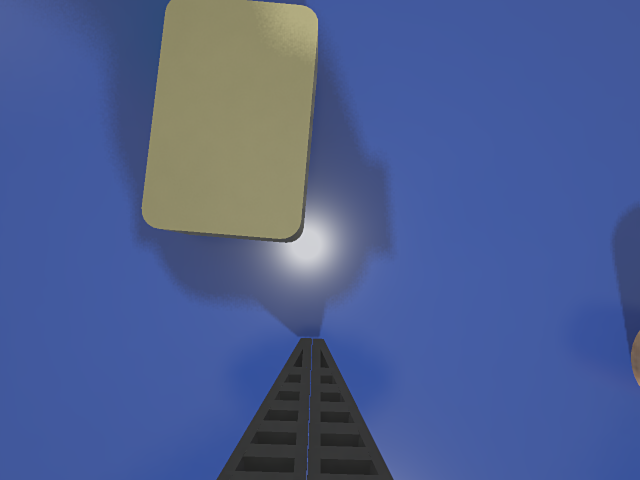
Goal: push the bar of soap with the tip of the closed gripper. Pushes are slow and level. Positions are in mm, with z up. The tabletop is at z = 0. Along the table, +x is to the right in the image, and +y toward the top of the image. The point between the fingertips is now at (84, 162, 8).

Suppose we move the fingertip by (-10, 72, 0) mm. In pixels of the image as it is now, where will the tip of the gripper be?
(287, 166)

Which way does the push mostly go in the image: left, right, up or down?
up

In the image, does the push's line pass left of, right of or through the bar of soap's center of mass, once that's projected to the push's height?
Right of it

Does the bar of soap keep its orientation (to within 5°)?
No
